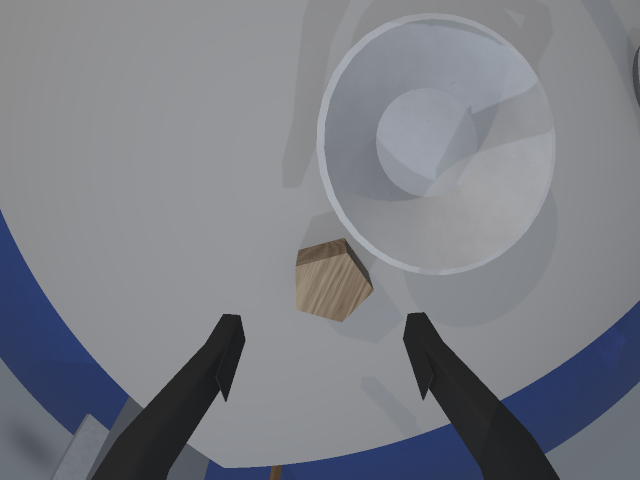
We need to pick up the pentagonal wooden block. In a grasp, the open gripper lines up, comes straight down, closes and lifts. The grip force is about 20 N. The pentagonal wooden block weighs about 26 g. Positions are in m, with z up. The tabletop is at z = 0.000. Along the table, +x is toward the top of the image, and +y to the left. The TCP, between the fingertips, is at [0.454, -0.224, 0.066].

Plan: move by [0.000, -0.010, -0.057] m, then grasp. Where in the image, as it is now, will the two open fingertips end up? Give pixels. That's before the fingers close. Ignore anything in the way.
[277, 274] and [398, 273]

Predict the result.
It's held firmly, and lifts cleanly.

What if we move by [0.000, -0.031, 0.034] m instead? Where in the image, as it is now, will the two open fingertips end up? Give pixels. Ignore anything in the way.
[298, 381] and [483, 365]

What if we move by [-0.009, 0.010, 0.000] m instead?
[227, 338] and [383, 340]

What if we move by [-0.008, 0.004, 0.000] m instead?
[238, 339] and [395, 338]

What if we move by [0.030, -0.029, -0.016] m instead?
[299, 262] and [456, 259]

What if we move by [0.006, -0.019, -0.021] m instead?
[282, 298] and [428, 294]

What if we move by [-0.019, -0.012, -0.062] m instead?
[282, 294] and [395, 292]

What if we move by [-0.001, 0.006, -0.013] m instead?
[237, 313] and [387, 313]
